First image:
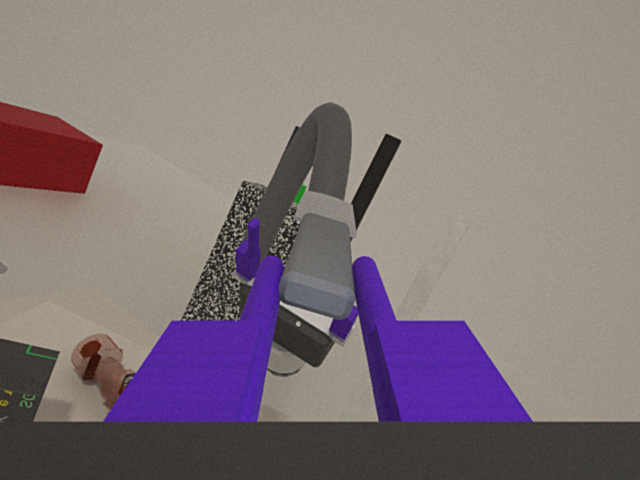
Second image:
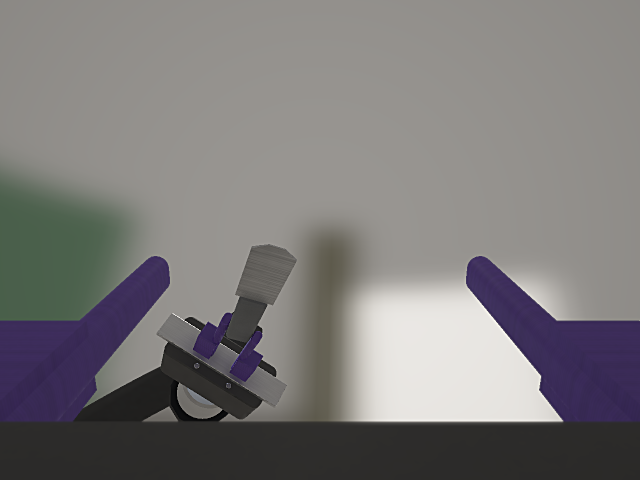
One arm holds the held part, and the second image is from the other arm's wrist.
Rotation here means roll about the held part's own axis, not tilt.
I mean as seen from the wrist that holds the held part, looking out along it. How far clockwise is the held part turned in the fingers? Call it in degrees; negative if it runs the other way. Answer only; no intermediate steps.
+17
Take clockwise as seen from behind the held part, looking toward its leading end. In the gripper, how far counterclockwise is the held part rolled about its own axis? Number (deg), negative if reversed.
-17
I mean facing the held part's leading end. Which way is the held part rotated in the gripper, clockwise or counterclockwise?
counterclockwise
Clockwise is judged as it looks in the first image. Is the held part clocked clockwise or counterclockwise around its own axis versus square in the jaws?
clockwise
